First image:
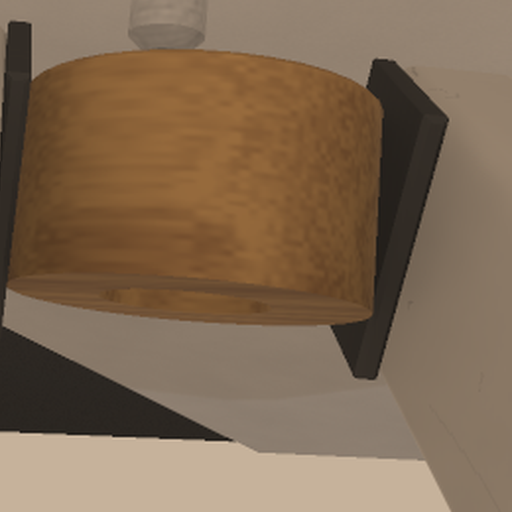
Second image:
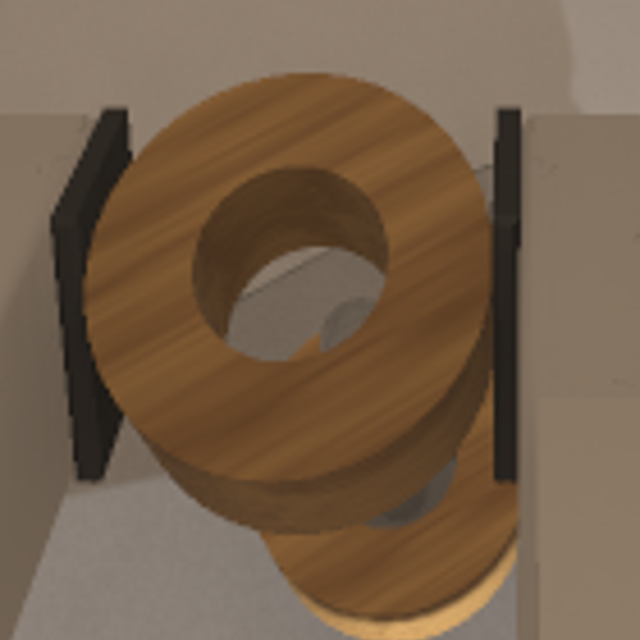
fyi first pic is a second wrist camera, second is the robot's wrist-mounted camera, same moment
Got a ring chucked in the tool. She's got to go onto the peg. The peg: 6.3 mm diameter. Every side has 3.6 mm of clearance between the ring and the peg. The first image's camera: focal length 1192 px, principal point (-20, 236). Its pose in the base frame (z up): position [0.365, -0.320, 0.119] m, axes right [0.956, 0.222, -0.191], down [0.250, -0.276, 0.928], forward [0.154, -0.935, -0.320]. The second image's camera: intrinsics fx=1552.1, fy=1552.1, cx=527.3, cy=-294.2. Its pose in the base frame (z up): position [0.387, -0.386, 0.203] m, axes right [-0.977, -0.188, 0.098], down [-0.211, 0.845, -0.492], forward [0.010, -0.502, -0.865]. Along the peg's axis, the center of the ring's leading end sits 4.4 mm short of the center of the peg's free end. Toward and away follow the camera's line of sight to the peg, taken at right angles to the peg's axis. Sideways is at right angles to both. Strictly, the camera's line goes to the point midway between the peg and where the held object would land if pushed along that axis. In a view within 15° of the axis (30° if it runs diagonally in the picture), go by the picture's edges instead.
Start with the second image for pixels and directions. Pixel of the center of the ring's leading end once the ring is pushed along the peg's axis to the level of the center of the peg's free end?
(320, 351)
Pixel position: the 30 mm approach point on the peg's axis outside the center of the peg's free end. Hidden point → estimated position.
(318, 182)
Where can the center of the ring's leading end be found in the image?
(314, 334)
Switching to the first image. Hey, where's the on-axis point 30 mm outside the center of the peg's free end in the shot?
(135, 424)
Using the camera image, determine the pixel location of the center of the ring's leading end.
(198, 105)
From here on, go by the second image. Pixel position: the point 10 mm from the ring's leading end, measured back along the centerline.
(300, 289)
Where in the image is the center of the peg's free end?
(357, 331)
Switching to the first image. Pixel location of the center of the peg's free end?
(165, 54)
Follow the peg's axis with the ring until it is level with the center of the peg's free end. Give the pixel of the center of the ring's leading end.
(202, 51)
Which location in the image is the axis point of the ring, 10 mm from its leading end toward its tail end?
(189, 228)
